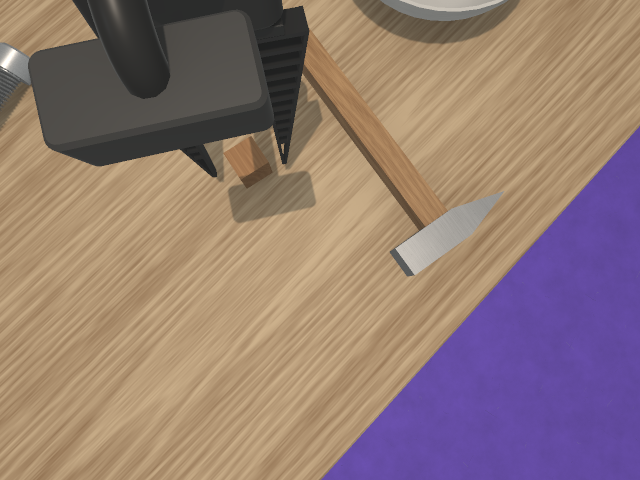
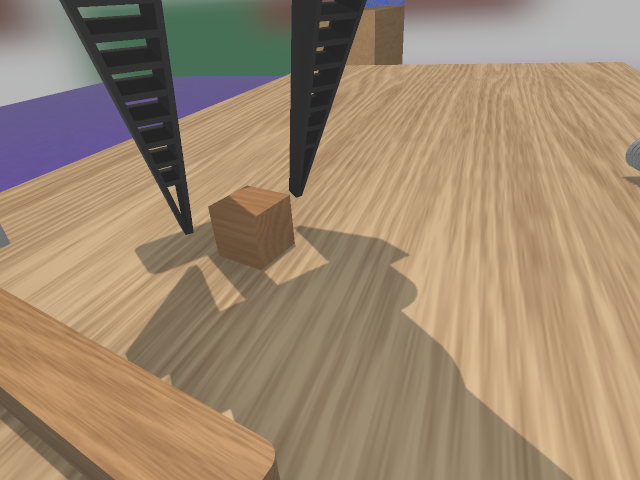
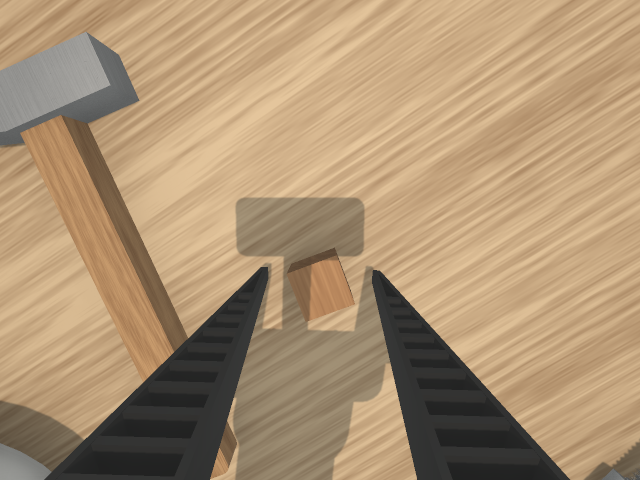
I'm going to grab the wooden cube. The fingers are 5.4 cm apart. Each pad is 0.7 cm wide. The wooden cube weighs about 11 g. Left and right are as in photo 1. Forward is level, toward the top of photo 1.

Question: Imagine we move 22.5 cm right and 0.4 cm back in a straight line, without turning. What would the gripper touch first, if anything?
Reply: The wooden cube
